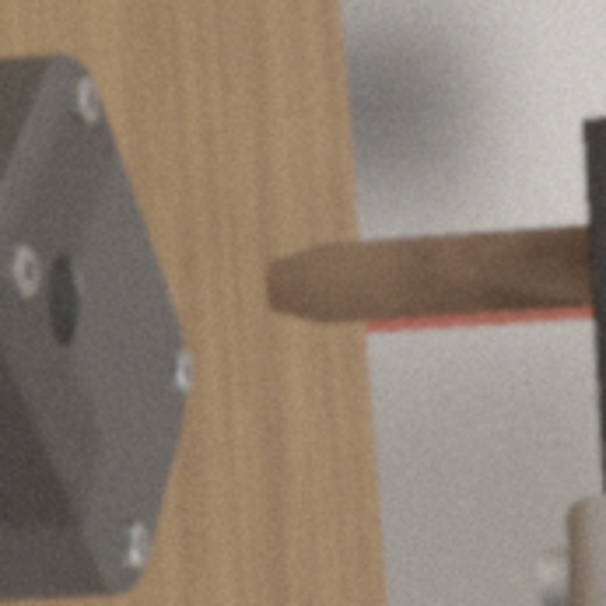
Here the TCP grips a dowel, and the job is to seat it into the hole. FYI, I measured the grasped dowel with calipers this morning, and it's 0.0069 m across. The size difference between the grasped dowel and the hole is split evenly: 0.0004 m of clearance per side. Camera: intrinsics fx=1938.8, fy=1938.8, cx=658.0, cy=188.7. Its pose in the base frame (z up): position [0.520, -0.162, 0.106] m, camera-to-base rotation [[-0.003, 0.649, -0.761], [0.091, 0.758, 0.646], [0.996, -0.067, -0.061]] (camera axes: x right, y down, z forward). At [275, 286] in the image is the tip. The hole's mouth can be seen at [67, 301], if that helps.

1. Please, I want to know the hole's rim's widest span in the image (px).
90
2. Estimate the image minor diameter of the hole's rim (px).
33
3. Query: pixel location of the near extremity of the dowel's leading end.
[266, 287]
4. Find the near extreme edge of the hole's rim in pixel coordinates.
[50, 302]
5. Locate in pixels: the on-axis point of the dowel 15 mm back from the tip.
[446, 274]
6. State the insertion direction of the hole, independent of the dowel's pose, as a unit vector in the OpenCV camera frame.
[-1.00, 0.07, 0.06]
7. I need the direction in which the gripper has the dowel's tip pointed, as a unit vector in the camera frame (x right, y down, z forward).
[-0.98, 0.07, 0.17]
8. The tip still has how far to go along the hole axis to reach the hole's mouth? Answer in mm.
17.7 mm
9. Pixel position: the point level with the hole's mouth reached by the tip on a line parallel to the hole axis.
[71, 300]
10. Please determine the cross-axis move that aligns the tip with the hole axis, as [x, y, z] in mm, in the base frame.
[0.8, -0.6, 0.0]
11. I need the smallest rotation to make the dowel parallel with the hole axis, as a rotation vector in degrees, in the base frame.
[-4, -4, 0]
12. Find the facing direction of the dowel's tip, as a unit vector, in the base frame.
[-0.08, 0.07, -0.99]
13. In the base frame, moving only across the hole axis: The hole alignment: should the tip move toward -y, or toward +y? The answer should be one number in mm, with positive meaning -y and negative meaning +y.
+0.6
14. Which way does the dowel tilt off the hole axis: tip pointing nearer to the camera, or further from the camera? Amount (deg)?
6° further
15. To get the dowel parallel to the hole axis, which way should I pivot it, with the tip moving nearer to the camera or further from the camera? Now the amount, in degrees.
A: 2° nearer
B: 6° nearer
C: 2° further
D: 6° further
B
